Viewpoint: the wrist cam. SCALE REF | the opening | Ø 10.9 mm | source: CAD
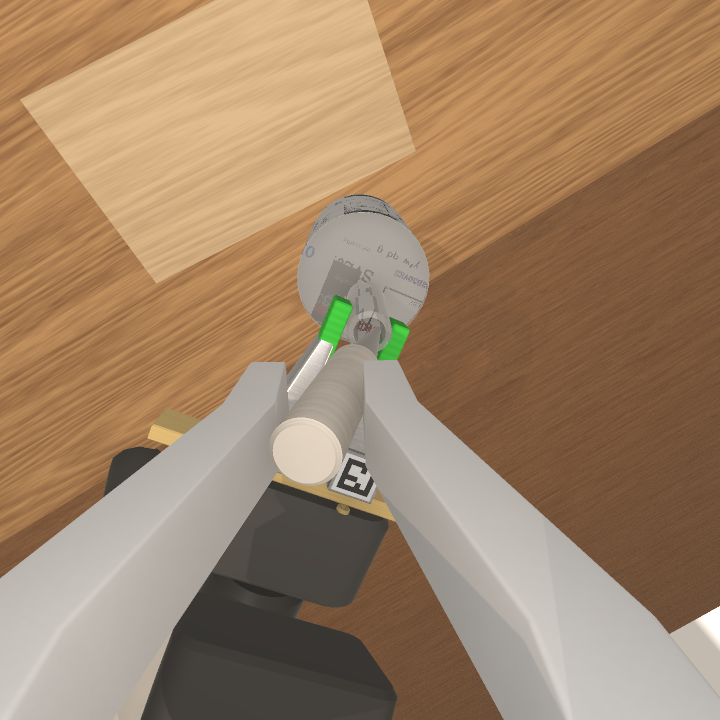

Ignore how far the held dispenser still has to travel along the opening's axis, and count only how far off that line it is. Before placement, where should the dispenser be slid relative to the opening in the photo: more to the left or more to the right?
It should be slid more to the left.

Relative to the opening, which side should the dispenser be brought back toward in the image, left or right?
Left

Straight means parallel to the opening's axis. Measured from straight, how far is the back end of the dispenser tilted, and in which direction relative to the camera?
7°, toward the camera

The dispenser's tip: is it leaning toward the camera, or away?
away

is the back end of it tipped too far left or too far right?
left

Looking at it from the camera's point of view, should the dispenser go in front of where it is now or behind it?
behind
